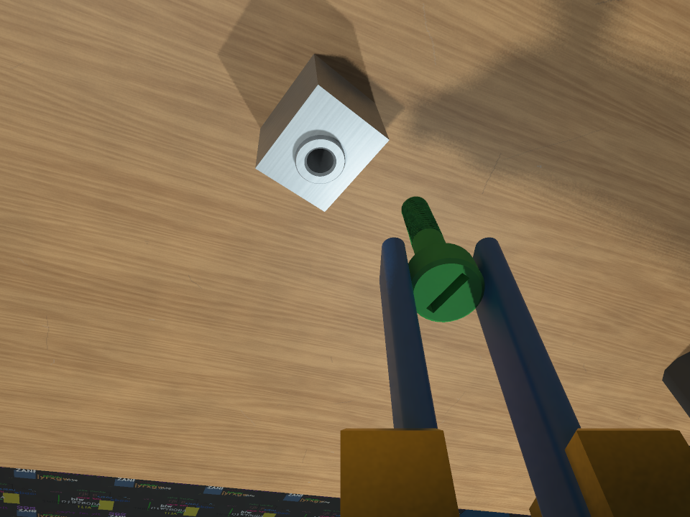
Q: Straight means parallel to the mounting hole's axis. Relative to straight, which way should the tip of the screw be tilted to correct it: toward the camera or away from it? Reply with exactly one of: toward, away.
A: toward

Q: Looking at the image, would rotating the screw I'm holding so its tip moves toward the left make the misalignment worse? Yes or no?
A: No

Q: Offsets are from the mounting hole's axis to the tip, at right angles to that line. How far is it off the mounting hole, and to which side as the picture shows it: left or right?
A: 31.4 mm to the right

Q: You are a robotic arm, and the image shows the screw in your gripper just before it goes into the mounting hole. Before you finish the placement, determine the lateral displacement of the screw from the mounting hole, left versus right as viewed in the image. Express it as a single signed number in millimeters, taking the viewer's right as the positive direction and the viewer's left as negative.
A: +31.4 mm
